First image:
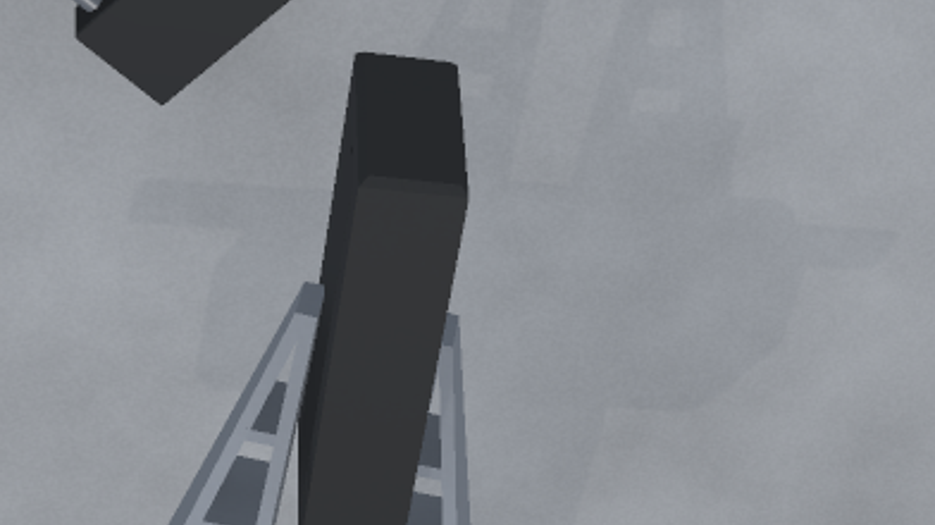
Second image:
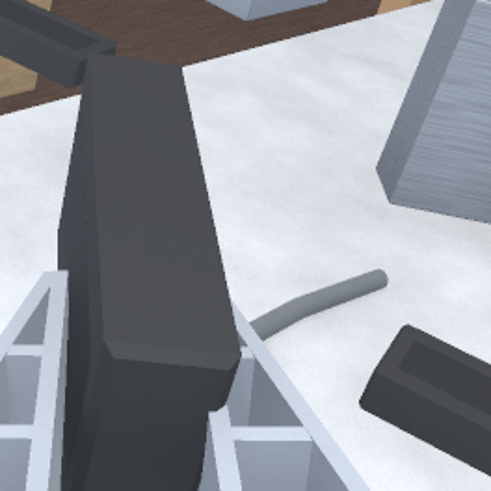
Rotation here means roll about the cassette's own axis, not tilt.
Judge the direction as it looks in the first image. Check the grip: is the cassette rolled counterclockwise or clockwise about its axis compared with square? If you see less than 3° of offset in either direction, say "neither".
Counterclockwise
